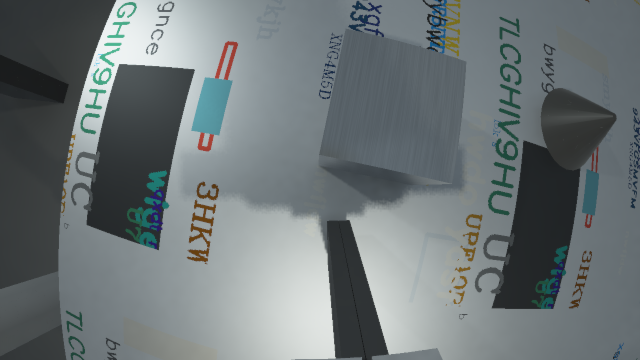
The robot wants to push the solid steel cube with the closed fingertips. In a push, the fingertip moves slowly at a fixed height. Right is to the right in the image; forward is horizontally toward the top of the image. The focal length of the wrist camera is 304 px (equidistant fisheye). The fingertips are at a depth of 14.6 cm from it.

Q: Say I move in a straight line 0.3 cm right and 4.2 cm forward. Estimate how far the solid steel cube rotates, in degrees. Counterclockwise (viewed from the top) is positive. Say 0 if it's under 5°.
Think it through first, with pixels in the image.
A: The push goes from [338, 241] to [345, 155].
In the image, it goes mostly up.
The center of mass is at [385, 117]. Projected to the push's height, it's at [378, 125].
The push's line passes left of the center of mass.
Pushing up, left of the center of mass, turns it clockwise.
Answer: -16
